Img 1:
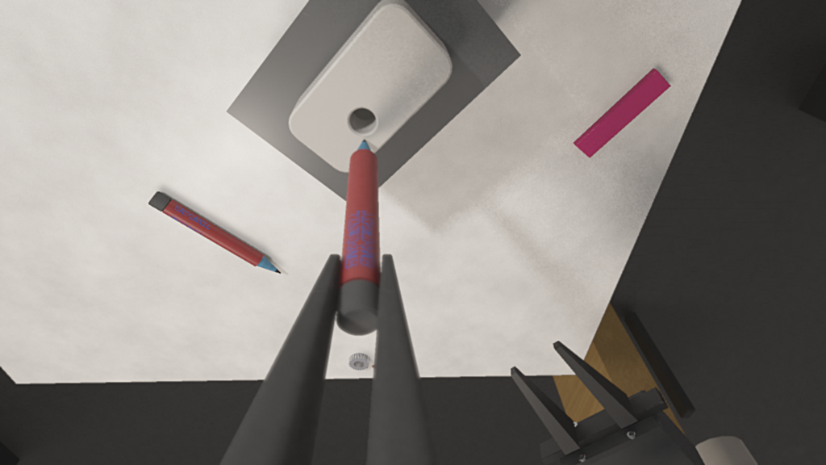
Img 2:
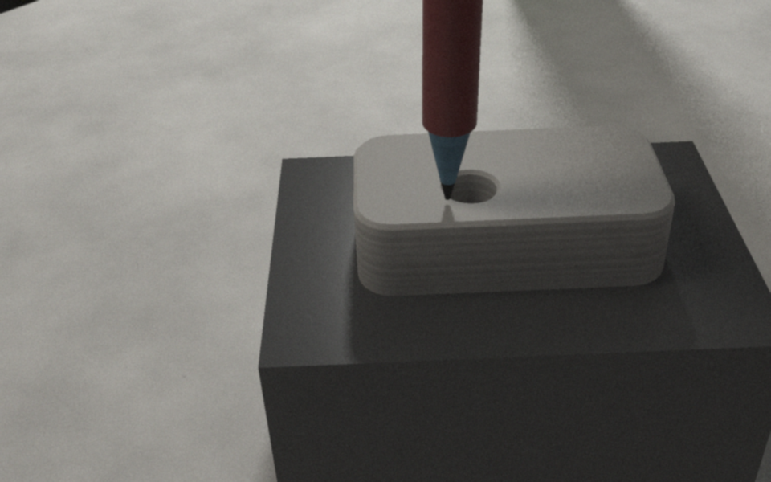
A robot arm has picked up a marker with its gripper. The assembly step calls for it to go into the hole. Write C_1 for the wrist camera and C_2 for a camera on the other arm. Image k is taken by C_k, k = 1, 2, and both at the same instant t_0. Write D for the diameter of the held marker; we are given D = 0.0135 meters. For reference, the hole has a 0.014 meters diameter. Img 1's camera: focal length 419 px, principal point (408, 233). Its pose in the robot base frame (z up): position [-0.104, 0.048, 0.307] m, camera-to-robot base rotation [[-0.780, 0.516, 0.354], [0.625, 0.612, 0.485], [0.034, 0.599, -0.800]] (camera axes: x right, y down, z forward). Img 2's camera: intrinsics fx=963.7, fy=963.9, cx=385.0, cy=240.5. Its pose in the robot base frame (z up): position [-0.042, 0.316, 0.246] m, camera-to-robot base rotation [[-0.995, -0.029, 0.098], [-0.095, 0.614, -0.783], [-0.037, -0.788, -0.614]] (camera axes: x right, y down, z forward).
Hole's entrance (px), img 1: (362, 121)
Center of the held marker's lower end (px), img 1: (364, 140)
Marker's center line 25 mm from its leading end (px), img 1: (363, 162)
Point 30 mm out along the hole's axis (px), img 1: (359, 147)
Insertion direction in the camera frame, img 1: [-0.03, -0.60, 0.80]
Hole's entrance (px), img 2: (470, 186)
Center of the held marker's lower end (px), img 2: (447, 198)
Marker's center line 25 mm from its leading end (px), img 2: (449, 117)
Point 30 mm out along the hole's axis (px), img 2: (472, 86)
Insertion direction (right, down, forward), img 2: [0.04, 0.79, 0.61]
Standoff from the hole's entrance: 1.3 mm
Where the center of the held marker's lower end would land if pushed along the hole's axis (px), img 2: (447, 202)
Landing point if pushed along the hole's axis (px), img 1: (364, 139)
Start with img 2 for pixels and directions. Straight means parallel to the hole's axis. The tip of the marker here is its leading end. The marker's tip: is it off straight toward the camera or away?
Away, by 2°.
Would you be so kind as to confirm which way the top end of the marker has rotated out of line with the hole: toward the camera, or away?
Toward
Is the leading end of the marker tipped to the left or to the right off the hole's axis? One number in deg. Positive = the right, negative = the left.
-1
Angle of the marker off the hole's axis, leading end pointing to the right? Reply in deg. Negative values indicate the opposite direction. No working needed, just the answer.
-1
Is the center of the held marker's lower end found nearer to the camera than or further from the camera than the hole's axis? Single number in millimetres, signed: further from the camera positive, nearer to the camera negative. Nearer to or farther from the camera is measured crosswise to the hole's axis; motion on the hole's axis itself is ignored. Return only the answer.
-7.6
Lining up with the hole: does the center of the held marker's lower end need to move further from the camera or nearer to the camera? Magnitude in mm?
7.6 mm further
